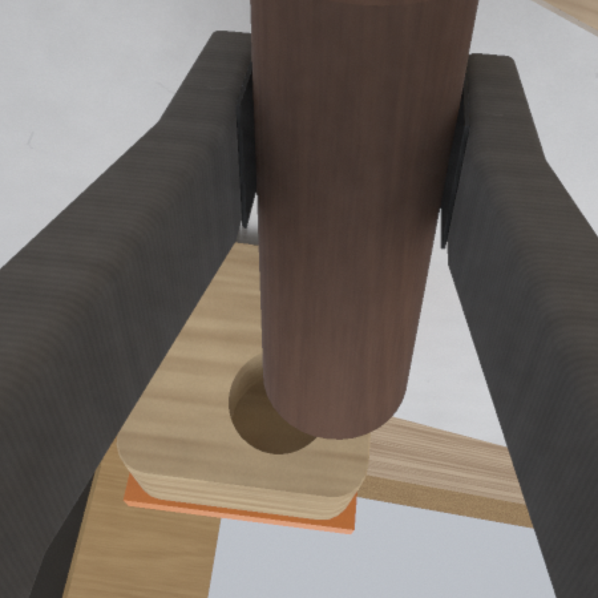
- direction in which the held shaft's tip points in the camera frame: [-0.03, 0.77, 0.64]

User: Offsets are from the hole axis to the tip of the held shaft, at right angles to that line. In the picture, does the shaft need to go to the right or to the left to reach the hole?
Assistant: It needs to go to the left.

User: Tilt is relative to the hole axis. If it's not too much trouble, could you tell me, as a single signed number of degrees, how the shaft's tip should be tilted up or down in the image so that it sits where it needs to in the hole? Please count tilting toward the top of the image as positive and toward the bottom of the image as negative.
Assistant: +16°

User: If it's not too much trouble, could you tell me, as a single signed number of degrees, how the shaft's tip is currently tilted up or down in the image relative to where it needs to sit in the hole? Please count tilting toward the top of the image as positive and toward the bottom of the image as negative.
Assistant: -16°

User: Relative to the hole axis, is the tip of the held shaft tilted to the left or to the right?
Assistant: right

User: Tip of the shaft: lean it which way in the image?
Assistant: Left
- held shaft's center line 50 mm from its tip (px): [349, 181]
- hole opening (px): [279, 399]

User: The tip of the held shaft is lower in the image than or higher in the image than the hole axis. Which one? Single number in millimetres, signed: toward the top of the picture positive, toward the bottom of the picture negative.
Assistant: -12.8
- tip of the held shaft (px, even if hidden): [335, 376]
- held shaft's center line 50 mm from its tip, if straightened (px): [368, 265]
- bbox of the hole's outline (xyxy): [228, 349, 330, 454]
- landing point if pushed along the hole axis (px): [312, 451]
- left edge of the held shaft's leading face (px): [273, 376]
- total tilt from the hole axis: 16 deg
